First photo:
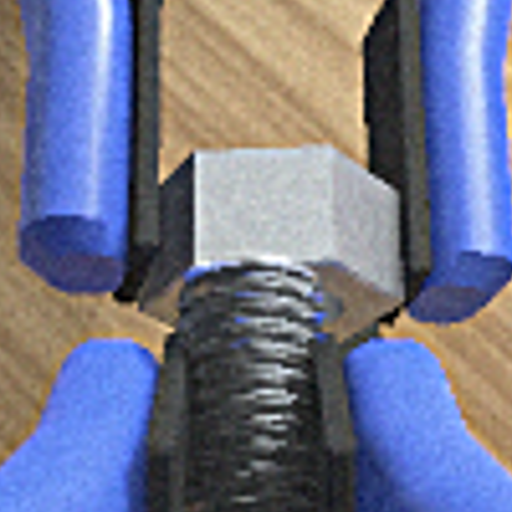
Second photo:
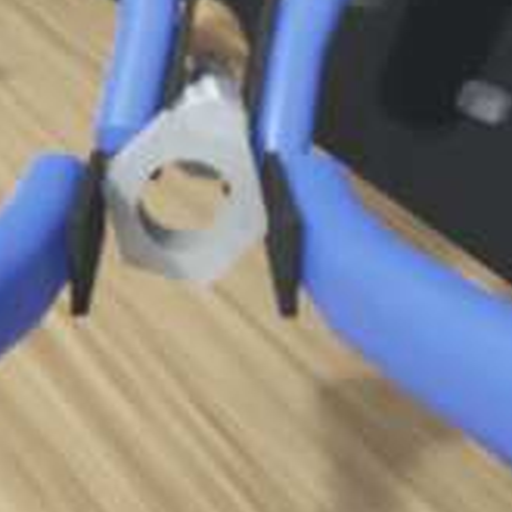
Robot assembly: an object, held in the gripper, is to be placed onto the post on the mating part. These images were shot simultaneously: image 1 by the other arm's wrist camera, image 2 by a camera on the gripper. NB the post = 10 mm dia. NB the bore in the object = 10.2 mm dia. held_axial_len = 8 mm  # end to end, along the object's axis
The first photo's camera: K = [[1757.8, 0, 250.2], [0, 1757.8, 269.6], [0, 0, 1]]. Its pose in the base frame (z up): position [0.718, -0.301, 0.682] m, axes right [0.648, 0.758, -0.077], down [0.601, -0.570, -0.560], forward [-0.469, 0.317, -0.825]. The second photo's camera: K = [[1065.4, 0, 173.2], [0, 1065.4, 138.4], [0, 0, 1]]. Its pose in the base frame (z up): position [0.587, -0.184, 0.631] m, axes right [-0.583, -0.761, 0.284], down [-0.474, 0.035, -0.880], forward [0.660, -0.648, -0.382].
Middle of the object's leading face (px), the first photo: (270, 309)
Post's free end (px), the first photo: (249, 281)
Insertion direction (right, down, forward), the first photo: [0.00, 0.91, -0.41]
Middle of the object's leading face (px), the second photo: (184, 187)
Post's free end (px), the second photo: (208, 140)
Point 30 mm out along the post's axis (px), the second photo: (214, 216)
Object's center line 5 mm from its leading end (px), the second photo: (185, 198)
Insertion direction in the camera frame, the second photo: [0.01, -0.22, 0.98]
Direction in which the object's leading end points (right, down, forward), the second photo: [-0.01, -0.19, 0.98]
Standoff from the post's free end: 0.4 mm
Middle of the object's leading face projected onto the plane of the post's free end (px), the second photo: (184, 186)
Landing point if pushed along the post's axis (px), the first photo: (270, 315)
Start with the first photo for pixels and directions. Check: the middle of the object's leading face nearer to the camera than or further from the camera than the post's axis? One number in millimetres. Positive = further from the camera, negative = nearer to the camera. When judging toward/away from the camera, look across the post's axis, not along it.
5.9
